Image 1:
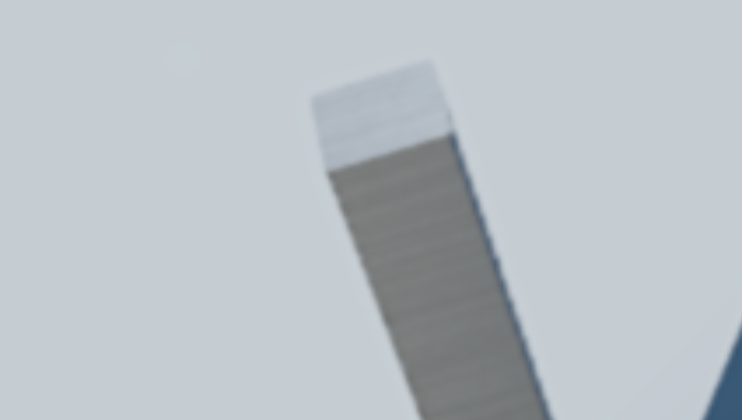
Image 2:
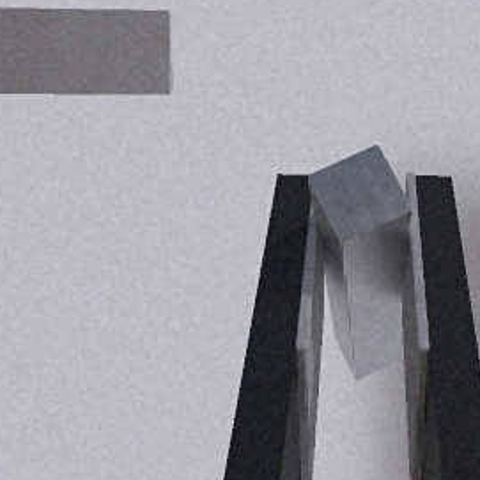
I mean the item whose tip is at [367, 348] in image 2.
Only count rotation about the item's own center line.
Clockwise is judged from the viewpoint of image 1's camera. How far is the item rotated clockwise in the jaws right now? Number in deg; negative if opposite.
26.5
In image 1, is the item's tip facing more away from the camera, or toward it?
toward
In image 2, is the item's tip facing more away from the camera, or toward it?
away
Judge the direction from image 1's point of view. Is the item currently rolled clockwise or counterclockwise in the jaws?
clockwise
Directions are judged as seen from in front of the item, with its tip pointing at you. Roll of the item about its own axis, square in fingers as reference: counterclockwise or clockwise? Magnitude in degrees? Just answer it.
26.5° clockwise
